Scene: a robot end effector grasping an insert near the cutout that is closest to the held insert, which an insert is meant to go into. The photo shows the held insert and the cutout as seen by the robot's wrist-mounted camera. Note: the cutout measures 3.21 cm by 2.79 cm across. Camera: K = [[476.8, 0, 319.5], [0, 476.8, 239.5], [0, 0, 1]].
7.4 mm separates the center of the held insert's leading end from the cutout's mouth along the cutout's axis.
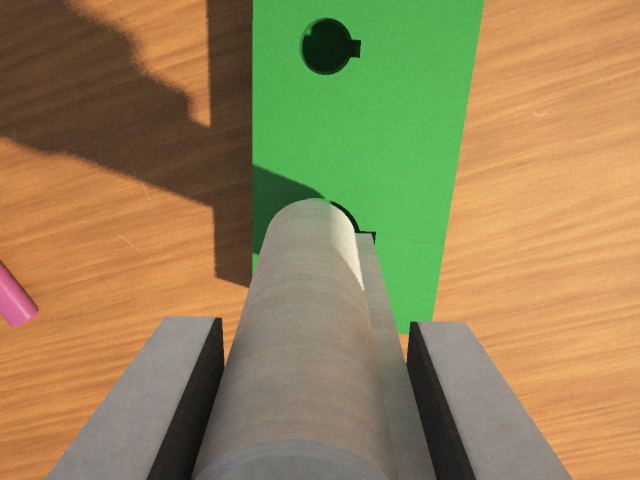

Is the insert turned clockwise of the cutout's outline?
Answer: No.
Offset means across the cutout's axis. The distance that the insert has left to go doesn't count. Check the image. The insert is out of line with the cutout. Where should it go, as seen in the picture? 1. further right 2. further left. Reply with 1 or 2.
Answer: 1
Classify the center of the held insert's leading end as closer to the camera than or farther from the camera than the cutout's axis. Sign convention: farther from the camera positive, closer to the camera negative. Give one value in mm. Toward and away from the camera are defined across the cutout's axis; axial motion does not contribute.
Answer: -3
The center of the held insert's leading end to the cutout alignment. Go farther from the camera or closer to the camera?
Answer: farther
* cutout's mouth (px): [315, 242]
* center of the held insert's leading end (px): [310, 241]
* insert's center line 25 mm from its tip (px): [308, 280]
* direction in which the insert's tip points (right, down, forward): [0.01, -0.37, 0.93]
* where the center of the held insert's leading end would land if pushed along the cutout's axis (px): [311, 232]
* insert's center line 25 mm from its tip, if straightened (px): [308, 280]
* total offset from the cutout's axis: 3 mm
